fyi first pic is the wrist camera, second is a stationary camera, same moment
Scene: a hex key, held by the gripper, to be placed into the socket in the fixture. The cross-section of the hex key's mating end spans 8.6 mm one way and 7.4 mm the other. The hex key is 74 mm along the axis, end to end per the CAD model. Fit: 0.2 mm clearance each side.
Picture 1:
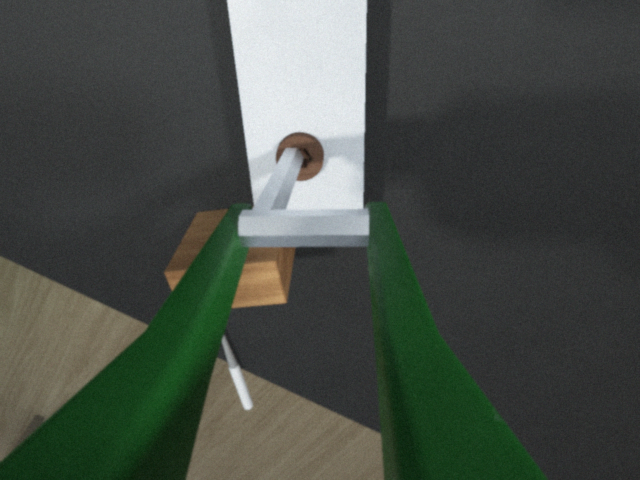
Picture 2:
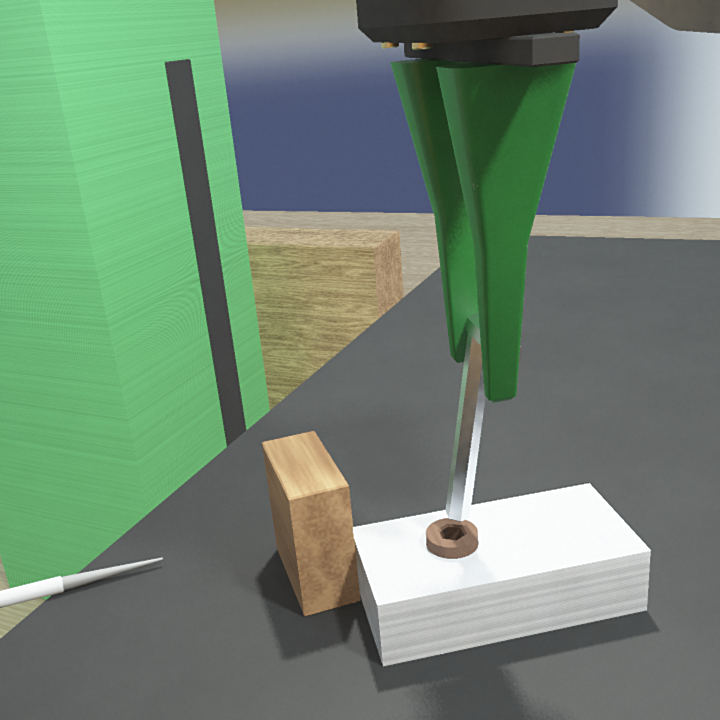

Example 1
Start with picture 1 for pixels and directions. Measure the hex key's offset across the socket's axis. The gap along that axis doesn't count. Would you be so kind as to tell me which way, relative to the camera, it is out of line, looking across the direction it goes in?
Toward the camera
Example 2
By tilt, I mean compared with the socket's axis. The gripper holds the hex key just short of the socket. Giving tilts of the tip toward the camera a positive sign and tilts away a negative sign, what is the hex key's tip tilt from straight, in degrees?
-9°
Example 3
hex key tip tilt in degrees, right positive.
2
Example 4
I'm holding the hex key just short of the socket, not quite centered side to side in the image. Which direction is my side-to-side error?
Leftward.
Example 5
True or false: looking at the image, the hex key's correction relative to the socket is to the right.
True
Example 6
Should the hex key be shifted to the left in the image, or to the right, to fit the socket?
It should be shifted to the right.
